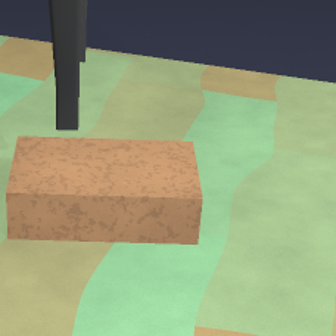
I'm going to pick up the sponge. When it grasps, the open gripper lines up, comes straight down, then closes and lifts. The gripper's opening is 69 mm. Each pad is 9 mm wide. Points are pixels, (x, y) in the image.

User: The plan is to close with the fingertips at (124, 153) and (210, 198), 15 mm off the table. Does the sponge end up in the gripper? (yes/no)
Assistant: no
